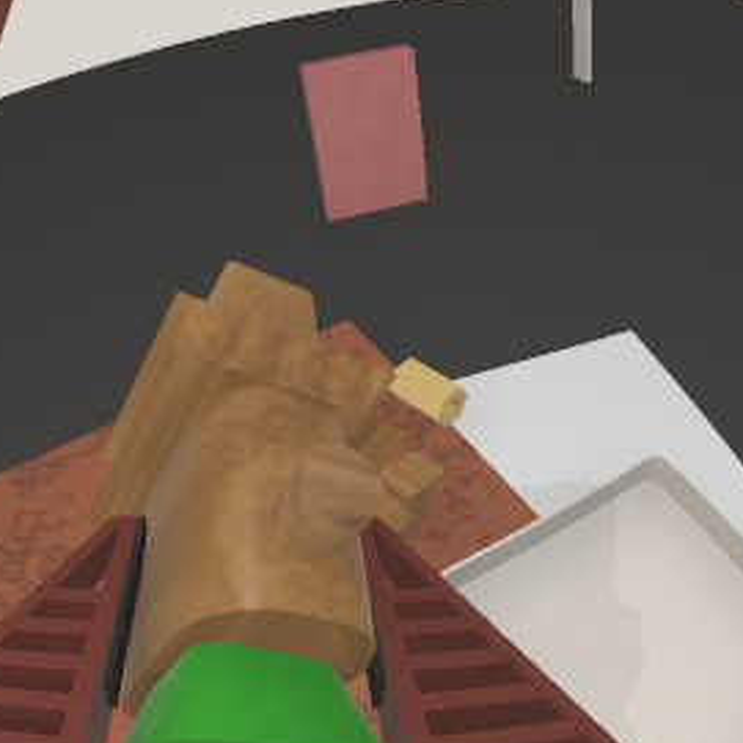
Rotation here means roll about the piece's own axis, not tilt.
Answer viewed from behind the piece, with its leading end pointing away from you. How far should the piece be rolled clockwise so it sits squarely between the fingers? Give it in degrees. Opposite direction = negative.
-24.8

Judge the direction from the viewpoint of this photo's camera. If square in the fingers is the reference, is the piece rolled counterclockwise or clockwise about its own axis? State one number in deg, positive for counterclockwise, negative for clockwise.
-24.8

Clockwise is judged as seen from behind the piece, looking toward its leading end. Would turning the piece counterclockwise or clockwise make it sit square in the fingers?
Counterclockwise

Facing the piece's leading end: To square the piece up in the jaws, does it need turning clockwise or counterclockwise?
Clockwise
